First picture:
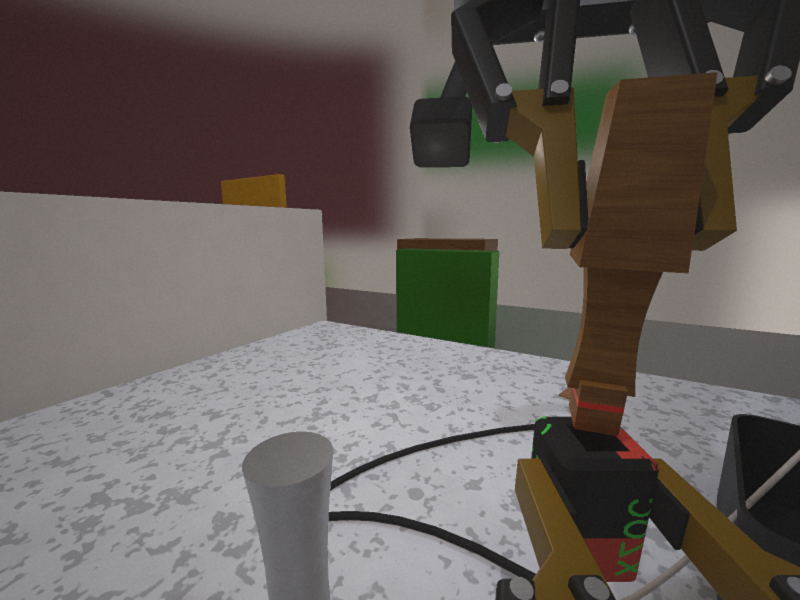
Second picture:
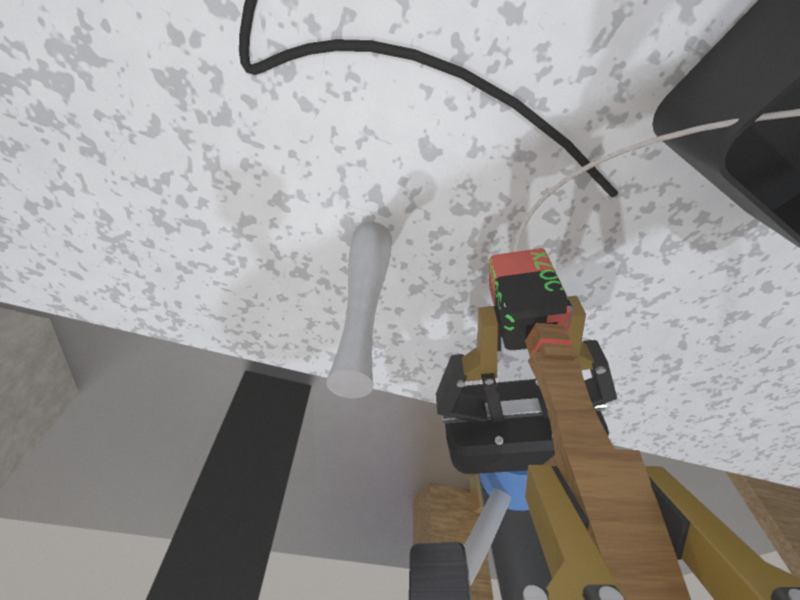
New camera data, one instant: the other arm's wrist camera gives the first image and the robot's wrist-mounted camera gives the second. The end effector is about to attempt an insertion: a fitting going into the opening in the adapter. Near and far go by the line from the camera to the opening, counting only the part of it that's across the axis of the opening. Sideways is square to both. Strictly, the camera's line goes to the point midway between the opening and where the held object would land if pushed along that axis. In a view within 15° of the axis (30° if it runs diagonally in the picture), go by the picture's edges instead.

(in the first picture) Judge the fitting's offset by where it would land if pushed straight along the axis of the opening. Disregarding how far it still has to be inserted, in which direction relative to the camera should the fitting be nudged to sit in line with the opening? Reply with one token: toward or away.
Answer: toward
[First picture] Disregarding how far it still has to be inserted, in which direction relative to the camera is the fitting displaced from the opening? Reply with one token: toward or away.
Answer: away
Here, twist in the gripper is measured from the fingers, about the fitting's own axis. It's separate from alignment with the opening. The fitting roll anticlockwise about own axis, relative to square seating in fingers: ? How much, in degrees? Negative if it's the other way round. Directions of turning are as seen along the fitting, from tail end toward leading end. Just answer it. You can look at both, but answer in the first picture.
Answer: -7
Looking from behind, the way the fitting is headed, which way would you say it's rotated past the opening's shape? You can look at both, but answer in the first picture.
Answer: Clockwise.
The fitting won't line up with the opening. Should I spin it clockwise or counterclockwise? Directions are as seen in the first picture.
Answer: Spin it 17° counterclockwise.
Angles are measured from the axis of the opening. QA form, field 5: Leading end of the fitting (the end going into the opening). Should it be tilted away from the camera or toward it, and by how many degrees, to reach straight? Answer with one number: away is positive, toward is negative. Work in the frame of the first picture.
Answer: -3°
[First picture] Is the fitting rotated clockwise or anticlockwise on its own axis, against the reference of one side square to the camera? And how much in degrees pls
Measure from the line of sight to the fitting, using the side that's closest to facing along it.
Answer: 15° anticlockwise
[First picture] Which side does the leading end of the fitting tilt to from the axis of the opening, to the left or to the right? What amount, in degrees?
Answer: 2° left
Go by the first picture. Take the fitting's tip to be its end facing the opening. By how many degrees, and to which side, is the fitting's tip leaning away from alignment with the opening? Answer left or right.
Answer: 2 degrees, left
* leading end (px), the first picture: [591, 421]
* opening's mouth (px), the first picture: [597, 437]
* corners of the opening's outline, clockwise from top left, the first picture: [567, 424], [606, 424], [631, 450], [587, 450]
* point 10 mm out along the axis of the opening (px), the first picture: [602, 408]
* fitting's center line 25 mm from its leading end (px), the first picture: [605, 349]
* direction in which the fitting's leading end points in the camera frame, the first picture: [0.00, 0.95, 0.31]
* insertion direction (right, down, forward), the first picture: [0.00, 0.97, 0.25]
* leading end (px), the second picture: [543, 332]
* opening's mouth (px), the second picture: [541, 333]
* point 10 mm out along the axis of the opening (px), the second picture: [548, 352]
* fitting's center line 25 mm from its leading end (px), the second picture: [562, 385]
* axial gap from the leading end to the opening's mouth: 2.8 mm
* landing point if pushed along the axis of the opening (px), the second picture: [542, 327]
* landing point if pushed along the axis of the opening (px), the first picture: [590, 428]
